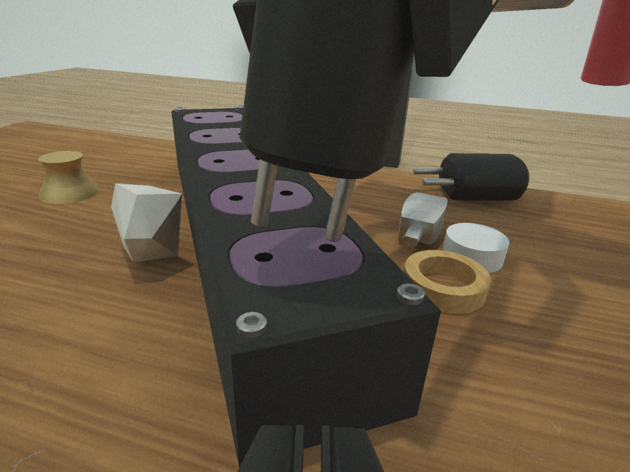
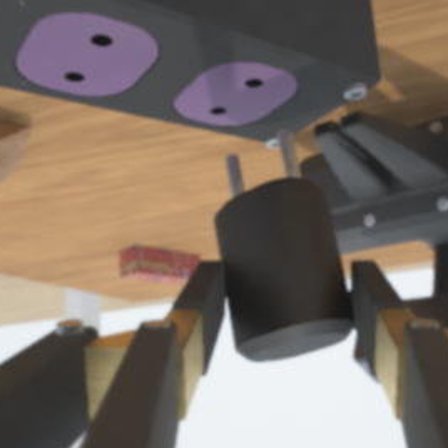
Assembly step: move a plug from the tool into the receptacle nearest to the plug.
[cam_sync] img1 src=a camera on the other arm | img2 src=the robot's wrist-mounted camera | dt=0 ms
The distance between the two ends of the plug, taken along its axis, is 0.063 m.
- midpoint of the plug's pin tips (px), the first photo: [296, 231]
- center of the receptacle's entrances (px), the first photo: [296, 252]
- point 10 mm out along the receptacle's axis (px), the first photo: [297, 221]
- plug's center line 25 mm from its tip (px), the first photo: [315, 134]
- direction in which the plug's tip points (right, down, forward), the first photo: [-0.20, 0.89, 0.41]
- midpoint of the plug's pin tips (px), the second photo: [256, 144]
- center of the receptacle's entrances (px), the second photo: [235, 97]
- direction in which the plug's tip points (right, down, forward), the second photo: [-0.18, -0.93, 0.31]
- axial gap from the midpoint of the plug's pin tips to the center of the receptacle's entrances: 11.5 mm
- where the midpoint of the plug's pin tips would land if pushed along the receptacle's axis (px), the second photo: [253, 108]
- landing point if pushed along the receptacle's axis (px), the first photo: [295, 269]
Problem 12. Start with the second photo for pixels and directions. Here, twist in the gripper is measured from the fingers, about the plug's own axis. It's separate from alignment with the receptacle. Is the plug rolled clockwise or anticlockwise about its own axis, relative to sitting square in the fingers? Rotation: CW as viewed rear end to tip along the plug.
anticlockwise
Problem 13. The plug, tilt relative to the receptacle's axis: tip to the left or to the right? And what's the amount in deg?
5.4° left
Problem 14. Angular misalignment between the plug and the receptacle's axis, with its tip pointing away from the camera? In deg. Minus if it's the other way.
8.2
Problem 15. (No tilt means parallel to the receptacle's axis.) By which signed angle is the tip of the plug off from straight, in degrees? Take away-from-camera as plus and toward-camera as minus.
+8.2°
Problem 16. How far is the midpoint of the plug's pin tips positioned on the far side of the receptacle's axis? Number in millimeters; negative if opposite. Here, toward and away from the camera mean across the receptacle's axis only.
7.4
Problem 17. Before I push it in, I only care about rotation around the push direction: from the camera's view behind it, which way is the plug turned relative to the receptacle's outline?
Clockwise
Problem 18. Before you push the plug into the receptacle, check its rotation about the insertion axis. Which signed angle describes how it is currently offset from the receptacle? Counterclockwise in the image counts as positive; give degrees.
-22.1°
